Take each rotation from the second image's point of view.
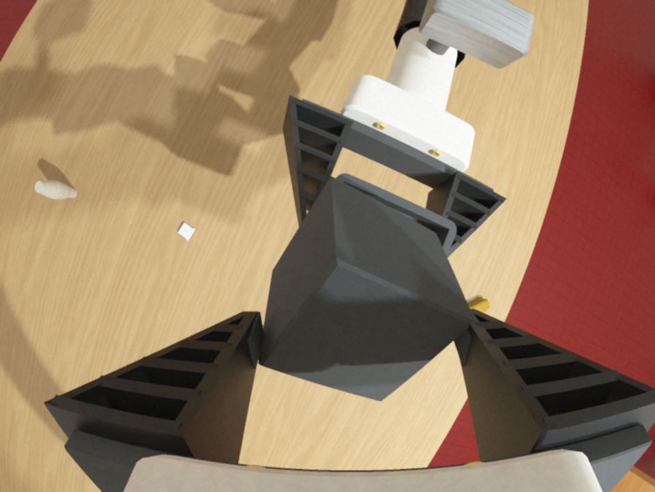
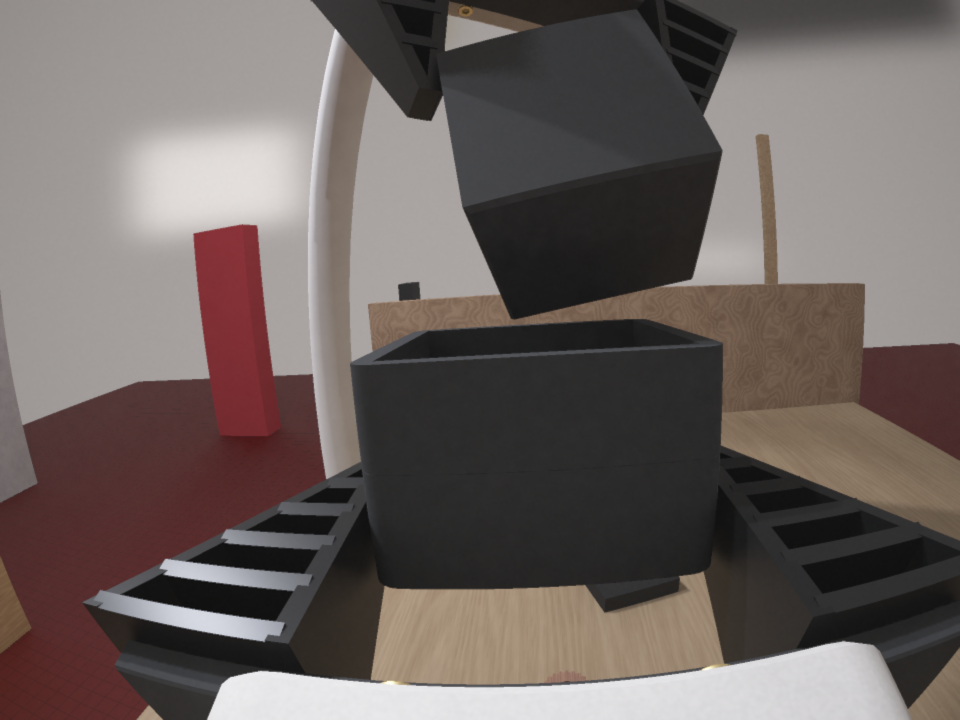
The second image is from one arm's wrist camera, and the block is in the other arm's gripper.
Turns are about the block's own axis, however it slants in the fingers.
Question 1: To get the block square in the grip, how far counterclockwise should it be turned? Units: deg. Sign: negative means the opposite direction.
-33
